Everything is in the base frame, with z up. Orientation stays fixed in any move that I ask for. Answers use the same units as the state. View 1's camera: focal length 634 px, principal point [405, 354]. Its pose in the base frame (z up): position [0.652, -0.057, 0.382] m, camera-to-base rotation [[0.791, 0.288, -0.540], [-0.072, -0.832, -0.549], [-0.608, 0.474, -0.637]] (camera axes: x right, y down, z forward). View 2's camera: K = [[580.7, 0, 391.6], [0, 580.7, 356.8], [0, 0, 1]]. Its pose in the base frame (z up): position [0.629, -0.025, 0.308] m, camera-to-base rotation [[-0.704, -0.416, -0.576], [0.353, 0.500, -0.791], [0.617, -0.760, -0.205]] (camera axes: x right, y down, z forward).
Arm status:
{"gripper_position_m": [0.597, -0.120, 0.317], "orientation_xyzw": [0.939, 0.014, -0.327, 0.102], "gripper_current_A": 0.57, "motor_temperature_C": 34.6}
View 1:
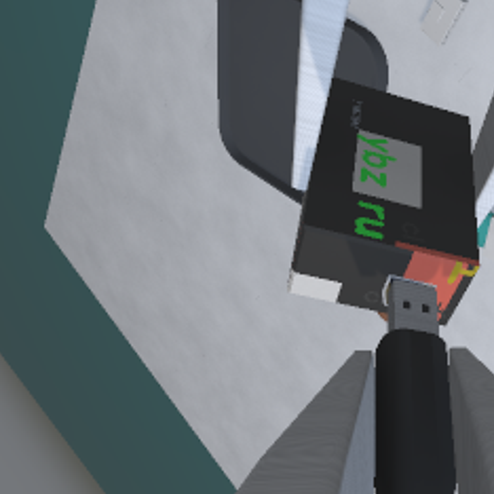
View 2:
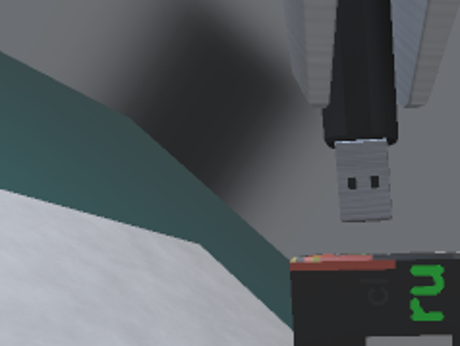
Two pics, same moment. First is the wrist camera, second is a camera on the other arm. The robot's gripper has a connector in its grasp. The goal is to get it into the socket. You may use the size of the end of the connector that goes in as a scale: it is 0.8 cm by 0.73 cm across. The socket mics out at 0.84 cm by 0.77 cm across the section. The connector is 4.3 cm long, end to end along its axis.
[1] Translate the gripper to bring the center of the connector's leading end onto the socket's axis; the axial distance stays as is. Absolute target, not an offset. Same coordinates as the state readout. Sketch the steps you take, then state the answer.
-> Now at [0.597, -0.120, 0.317]
Move by [-0.002, -0.005, -0.001]
x: 0.597 - 0.002 = 0.595
y: -0.120 - 0.005 = -0.125
z: 0.317 - 0.001 = 0.316
=> [0.595, -0.125, 0.316]
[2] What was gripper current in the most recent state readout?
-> 0.57 A
